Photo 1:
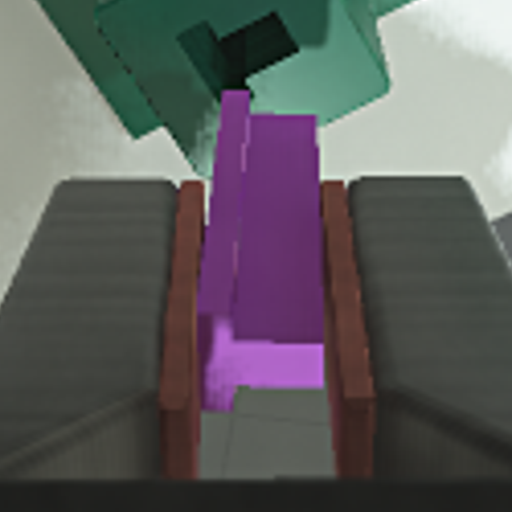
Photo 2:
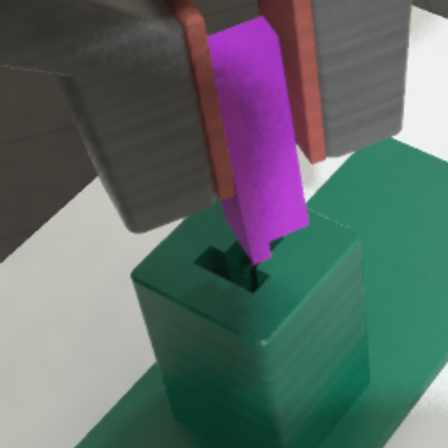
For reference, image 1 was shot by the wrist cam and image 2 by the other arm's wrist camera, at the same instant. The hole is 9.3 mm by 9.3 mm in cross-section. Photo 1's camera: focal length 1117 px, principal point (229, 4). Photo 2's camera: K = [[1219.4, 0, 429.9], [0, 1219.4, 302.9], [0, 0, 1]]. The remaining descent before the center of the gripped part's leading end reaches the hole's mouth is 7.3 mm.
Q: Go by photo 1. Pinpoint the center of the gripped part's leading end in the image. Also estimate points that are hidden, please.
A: (270, 131)
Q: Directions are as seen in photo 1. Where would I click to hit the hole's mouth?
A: (243, 53)
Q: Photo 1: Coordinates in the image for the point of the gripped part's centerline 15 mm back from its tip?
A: (265, 236)
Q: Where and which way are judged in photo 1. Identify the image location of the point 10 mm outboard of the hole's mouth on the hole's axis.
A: (243, 106)
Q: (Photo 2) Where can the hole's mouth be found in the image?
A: (246, 253)
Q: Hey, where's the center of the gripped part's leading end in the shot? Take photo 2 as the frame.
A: (271, 227)
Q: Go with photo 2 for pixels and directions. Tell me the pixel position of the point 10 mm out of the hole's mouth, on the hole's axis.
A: (235, 196)
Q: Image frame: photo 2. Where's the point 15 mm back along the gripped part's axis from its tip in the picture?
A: (252, 137)
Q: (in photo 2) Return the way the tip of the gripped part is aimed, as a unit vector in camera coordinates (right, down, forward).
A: [0.03, 0.60, 0.80]
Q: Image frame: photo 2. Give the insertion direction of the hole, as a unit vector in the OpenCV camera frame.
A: [0.01, 0.63, 0.78]
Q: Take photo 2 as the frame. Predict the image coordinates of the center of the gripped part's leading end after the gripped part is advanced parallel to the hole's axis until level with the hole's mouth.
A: (277, 268)
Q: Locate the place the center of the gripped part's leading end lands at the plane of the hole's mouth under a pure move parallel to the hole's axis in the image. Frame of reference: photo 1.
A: (269, 92)
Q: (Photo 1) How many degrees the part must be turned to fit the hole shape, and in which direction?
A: 29° counterclockwise
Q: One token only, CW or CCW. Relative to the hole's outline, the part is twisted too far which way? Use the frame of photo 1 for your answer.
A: CW
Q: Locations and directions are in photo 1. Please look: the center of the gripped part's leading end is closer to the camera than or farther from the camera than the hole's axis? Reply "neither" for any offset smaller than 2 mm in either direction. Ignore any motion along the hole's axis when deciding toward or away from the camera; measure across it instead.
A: farther
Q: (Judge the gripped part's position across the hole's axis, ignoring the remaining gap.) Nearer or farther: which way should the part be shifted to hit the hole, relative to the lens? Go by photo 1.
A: Nearer
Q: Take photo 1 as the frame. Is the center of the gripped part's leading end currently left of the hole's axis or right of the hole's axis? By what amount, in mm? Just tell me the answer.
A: 2 mm right
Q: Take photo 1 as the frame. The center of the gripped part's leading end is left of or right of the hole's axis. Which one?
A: right
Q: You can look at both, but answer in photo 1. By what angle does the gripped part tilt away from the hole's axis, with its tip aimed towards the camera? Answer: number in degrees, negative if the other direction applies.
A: 1
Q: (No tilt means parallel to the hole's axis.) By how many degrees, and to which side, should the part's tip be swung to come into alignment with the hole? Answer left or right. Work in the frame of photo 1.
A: 2 degrees, left
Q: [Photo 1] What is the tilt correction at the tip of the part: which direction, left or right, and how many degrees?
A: Left, 2°
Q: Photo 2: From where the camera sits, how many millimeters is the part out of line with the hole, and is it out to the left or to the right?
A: 3 mm, to the right
